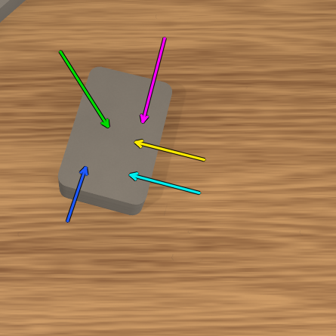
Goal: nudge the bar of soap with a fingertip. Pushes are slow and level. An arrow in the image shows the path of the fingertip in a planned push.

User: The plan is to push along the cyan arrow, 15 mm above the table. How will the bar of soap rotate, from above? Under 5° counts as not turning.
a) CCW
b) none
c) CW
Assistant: c
